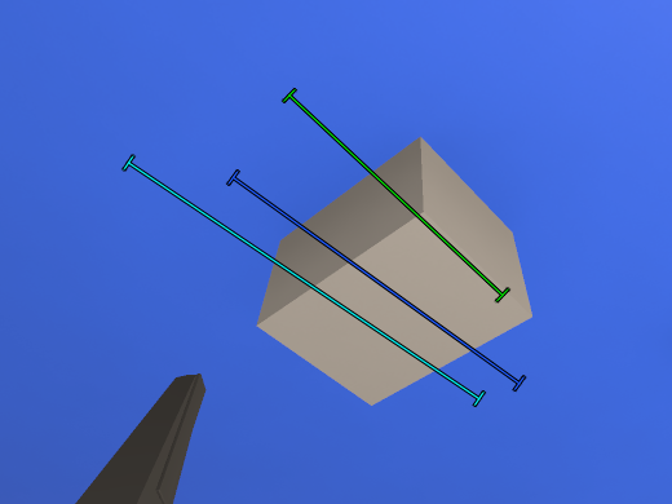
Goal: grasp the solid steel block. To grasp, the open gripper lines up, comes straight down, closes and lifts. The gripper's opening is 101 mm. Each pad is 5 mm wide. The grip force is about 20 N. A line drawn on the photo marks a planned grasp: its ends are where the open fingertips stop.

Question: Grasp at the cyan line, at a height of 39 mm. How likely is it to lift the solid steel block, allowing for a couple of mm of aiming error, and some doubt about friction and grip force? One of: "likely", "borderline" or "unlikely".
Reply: unlikely
